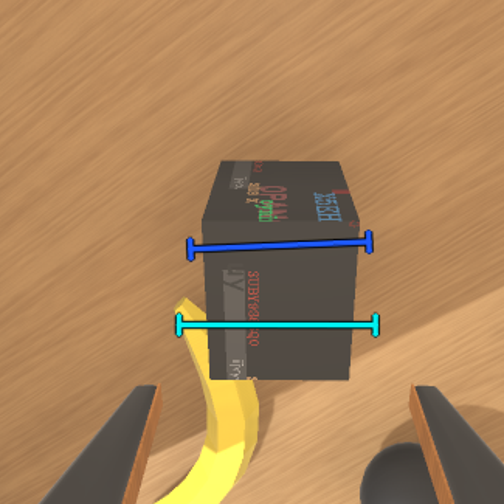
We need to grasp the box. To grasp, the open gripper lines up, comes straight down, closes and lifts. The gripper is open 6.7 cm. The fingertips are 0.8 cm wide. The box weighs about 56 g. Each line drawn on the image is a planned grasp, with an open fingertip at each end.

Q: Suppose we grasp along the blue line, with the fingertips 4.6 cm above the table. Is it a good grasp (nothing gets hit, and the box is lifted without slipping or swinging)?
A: Yes
